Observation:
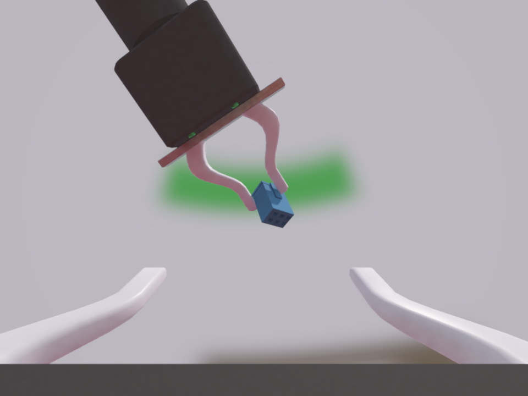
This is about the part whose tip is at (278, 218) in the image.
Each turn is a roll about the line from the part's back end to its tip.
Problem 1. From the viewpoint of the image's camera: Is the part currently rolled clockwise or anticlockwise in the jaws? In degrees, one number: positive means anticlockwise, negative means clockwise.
28
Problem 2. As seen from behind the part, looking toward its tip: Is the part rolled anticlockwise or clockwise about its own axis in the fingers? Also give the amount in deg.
28 degrees clockwise
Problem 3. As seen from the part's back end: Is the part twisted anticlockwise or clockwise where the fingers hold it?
Clockwise
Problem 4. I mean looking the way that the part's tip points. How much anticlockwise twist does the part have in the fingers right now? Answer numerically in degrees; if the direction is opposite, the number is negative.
-28
